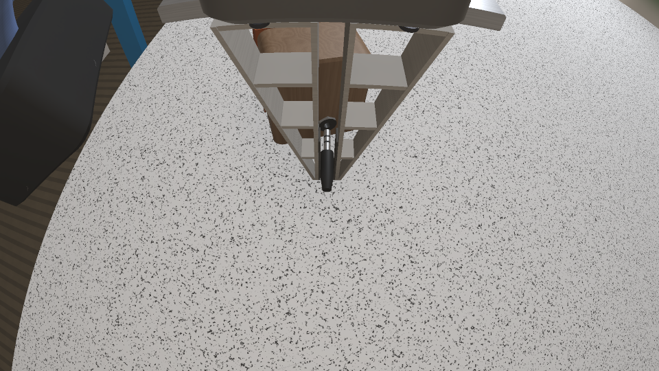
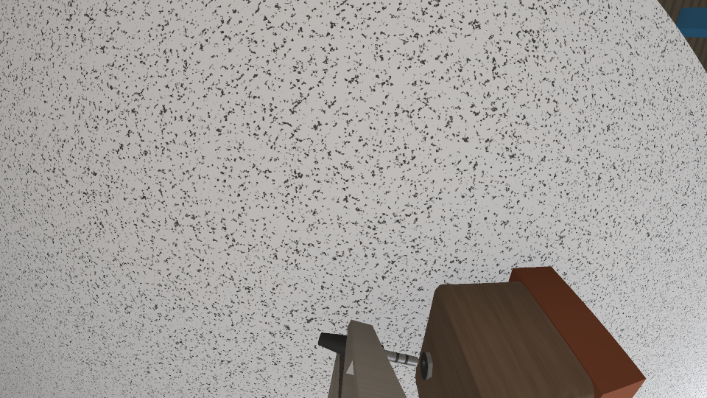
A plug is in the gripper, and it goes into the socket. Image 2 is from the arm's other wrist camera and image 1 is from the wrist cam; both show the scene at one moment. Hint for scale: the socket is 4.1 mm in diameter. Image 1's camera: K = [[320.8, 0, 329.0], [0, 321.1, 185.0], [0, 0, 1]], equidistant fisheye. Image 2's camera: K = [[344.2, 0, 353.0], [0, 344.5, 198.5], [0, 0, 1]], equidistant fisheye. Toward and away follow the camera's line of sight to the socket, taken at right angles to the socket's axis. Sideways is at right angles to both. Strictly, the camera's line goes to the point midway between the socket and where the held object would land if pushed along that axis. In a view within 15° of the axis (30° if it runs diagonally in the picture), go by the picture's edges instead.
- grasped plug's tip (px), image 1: (327, 130)
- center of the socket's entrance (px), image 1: (327, 125)
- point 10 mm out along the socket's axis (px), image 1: (333, 139)
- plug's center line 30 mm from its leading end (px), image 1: (326, 180)
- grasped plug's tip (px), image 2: (417, 361)
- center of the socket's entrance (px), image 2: (423, 366)
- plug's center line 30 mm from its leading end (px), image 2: (334, 342)
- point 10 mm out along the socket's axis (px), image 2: (395, 367)
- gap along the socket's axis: 2.3 mm
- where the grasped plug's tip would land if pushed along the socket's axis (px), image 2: (423, 361)
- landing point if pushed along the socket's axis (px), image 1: (325, 127)
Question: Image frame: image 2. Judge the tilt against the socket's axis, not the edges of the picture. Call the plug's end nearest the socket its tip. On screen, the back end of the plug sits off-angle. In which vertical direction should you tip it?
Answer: Down
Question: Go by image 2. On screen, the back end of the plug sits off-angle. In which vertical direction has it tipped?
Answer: Up
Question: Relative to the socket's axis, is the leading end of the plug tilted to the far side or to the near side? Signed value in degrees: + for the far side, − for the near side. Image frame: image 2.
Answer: +11.2
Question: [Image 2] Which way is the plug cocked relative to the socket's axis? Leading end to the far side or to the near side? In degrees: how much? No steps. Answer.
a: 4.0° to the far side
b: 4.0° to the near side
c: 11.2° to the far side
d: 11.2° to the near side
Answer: c
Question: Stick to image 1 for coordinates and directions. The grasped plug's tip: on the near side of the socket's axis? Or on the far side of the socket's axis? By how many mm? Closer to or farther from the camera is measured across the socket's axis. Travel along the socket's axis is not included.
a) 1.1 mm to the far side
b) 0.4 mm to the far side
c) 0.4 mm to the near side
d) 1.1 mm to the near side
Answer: a
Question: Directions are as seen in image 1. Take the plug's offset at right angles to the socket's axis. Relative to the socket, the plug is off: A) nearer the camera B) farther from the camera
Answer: B
